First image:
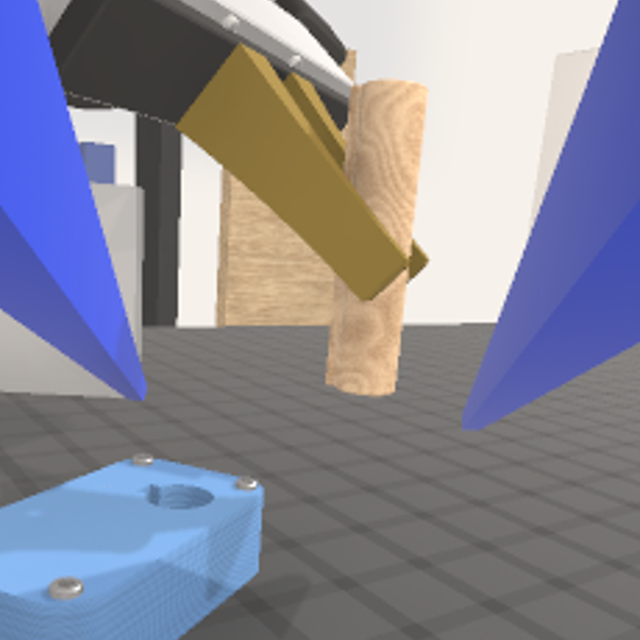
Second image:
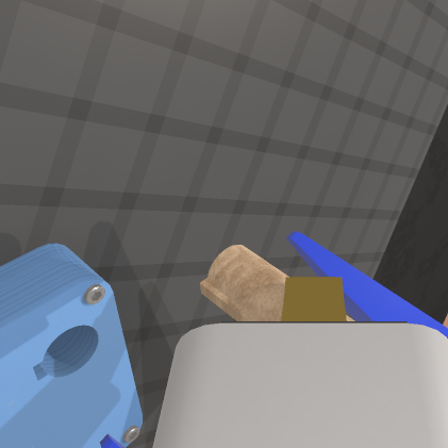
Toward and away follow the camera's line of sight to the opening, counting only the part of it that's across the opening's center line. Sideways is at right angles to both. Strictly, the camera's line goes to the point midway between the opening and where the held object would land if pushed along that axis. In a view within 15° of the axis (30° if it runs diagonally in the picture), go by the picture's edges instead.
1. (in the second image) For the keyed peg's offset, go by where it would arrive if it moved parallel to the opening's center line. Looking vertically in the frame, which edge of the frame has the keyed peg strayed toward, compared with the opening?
The top edge
